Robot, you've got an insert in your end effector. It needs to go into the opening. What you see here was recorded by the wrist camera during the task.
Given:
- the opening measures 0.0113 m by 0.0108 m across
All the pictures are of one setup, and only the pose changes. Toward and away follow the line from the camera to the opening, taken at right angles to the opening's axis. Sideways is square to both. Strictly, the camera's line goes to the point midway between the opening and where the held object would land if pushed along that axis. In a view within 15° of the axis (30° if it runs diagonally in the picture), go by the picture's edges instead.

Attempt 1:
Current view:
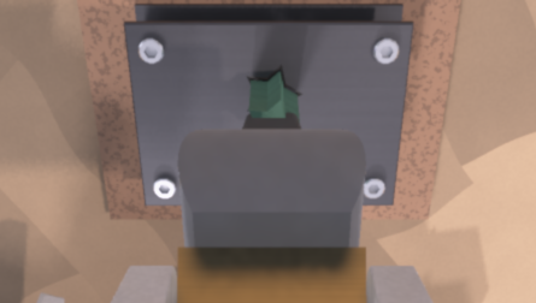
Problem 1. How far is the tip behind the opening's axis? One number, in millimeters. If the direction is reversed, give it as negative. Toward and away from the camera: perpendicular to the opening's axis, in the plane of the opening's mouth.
0.0
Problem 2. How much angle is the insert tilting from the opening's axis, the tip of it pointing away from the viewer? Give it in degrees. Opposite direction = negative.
0
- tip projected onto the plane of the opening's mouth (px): (271, 94)
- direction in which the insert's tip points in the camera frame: [0.00, -0.58, 0.81]

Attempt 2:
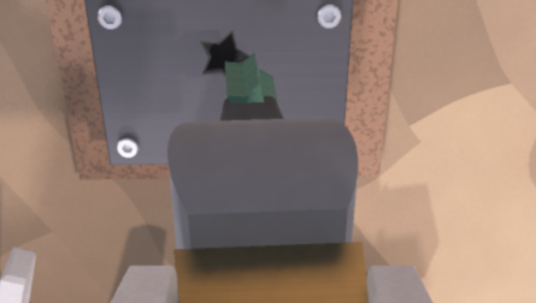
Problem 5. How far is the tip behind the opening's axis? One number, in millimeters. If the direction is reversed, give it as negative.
-2.4
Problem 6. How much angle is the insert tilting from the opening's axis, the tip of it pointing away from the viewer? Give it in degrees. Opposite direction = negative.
0
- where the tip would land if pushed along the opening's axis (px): (247, 49)
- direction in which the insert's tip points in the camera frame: [-0.07, -0.62, 0.78]

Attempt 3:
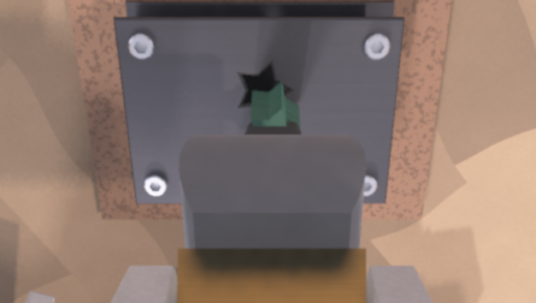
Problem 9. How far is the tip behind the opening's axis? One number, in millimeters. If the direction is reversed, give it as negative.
3.2
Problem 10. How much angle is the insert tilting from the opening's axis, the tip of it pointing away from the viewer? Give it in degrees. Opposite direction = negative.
1
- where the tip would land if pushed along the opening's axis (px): (273, 104)
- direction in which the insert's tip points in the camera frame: [0.00, -0.56, 0.83]

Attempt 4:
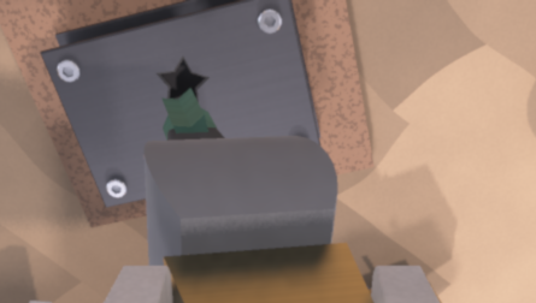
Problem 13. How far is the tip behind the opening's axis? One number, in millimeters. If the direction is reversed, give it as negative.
-1.6
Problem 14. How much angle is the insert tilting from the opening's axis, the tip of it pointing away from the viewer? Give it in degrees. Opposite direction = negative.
7
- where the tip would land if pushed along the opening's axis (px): (191, 79)
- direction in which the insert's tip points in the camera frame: [-0.25, -0.53, 0.81]

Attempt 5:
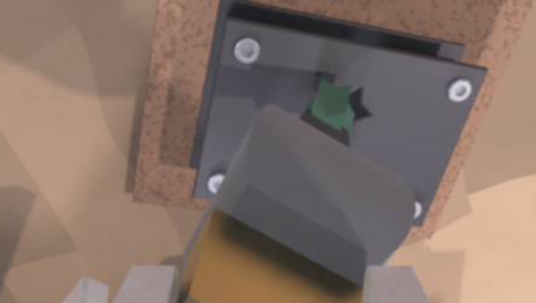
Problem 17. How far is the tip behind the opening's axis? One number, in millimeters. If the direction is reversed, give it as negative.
-5.9
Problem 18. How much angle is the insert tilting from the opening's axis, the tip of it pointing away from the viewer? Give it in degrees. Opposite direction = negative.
12
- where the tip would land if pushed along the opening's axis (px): (329, 93)
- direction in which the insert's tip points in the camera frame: [0.17, -0.56, 0.81]

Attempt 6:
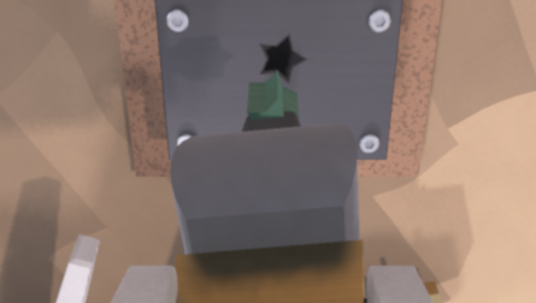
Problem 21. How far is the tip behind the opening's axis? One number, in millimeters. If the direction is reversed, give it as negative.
-1.4
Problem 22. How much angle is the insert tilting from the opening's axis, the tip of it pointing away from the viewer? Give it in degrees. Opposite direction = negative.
0
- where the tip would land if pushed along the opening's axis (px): (271, 53)
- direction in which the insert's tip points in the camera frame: [0.00, -0.58, 0.81]
